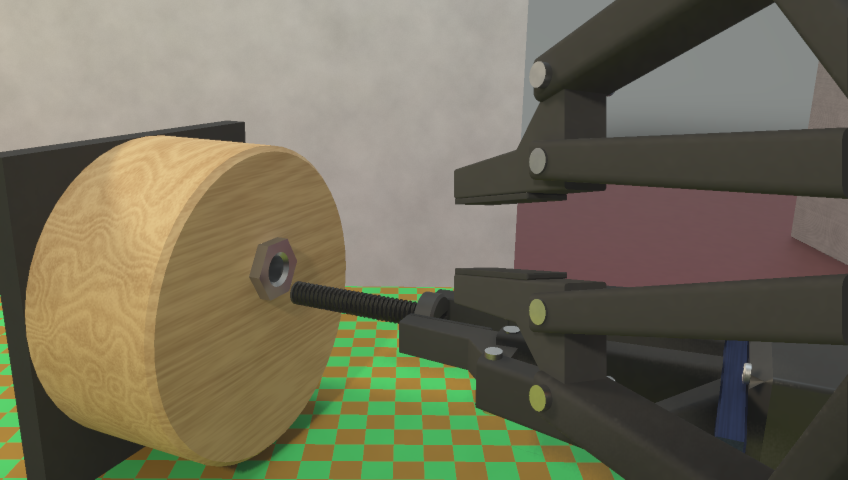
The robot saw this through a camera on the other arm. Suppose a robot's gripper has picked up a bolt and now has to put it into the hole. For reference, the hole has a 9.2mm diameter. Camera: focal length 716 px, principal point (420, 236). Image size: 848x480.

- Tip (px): (296, 292)
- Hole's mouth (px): (279, 269)
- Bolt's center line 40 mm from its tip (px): (405, 312)
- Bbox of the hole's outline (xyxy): [270, 256, 286, 282]
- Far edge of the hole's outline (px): (286, 270)
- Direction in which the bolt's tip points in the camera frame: [-0.91, -0.12, 0.39]
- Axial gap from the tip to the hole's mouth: 7.8 mm
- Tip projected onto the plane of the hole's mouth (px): (276, 288)
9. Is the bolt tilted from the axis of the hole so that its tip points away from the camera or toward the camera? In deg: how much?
0°
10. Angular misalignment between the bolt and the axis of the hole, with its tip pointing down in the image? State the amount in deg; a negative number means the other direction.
0
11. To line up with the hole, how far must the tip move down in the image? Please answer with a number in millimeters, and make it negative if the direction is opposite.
-6.5
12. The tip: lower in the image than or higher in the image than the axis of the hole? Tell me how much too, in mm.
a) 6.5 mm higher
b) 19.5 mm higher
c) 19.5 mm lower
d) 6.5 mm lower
d
